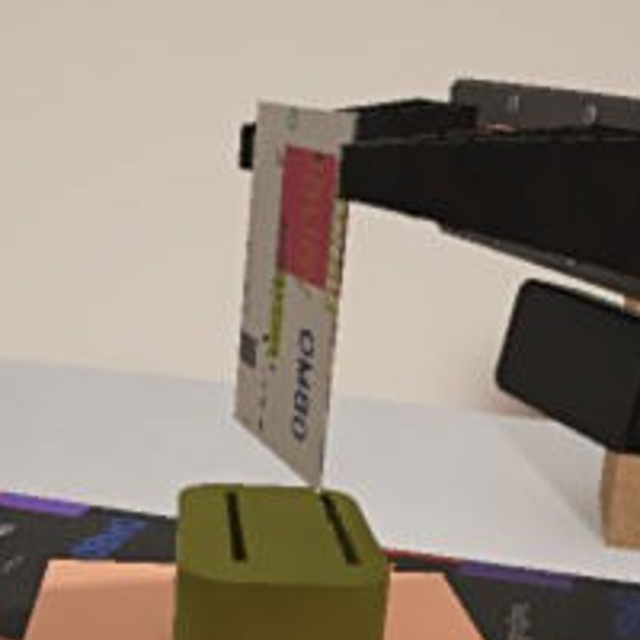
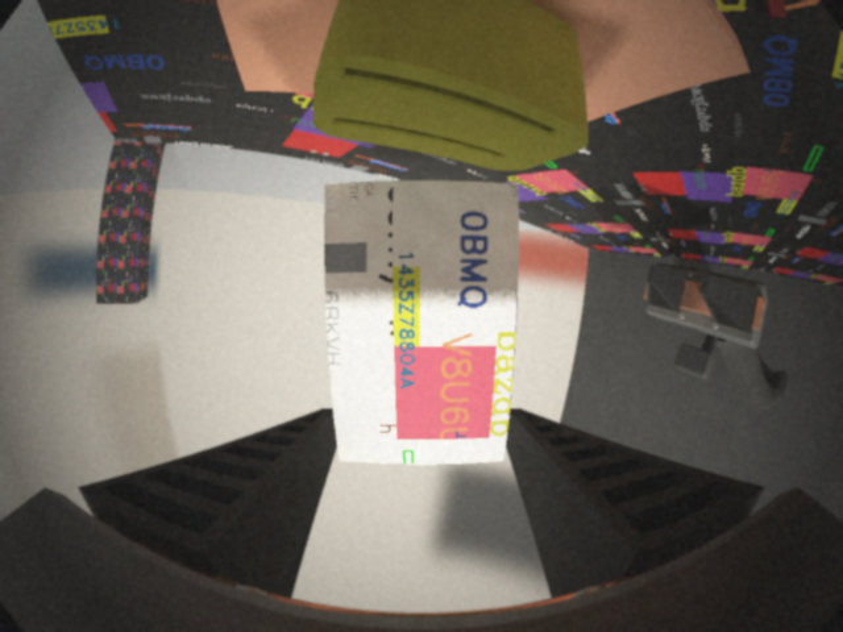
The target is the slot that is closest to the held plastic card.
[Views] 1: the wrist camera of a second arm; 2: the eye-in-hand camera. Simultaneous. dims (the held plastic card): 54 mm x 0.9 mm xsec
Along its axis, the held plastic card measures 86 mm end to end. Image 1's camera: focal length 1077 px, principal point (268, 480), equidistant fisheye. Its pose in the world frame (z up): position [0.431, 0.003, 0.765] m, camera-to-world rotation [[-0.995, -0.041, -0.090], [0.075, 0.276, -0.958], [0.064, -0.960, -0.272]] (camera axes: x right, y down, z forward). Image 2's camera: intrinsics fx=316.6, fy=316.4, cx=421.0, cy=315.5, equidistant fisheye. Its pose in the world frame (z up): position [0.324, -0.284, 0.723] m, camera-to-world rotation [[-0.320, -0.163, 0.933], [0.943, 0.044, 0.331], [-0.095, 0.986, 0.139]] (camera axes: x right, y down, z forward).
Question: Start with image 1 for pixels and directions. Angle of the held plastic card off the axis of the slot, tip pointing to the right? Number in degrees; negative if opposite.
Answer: -1
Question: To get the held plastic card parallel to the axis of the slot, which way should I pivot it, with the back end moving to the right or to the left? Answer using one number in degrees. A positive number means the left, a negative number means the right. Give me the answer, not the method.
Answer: 1
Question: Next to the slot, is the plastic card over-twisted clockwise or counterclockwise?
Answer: counterclockwise
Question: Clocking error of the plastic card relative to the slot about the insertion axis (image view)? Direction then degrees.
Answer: CCW 19 deg
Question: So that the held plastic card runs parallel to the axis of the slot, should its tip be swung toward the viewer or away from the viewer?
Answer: toward
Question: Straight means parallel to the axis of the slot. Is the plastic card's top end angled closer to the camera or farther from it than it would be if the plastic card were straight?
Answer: It's angled closer to the camera.
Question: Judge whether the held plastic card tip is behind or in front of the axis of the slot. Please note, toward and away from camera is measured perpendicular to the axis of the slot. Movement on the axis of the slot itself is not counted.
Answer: behind
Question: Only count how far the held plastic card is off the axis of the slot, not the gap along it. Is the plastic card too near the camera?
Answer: No
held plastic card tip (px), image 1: (273, 452)
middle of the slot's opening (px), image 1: (235, 522)
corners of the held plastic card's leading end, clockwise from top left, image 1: (235, 420), (238, 420), (317, 490), (314, 490)
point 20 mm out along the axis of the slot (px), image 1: (240, 445)
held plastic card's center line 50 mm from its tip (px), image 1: (290, 256)
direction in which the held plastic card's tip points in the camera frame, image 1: [-0.08, 0.93, 0.36]
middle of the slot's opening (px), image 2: (425, 135)
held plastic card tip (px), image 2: (421, 180)
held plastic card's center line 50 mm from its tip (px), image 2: (421, 359)
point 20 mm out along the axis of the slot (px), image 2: (419, 195)
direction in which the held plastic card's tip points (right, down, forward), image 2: [0.00, -0.99, -0.16]
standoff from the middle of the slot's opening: 0.0180 m
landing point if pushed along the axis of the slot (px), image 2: (427, 123)
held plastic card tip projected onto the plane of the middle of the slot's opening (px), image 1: (268, 520)
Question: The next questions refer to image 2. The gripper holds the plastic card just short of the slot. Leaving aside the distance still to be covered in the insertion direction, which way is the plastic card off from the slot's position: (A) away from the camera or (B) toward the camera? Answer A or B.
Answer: B
